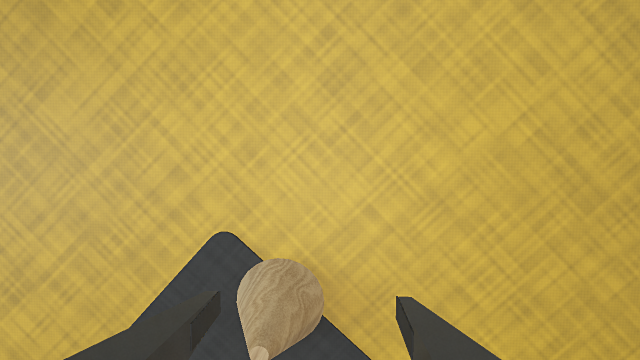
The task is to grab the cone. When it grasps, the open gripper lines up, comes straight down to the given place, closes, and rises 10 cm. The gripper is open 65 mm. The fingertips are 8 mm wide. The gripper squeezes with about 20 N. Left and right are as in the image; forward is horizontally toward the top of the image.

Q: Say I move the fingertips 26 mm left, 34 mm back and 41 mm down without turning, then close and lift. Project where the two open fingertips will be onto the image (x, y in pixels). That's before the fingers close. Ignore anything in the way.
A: (200, 330) and (327, 335)

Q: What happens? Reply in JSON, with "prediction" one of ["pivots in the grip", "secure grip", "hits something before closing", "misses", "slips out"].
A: {"prediction": "secure grip"}

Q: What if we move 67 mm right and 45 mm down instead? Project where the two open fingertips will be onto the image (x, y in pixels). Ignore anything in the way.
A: (383, 265) and (516, 268)
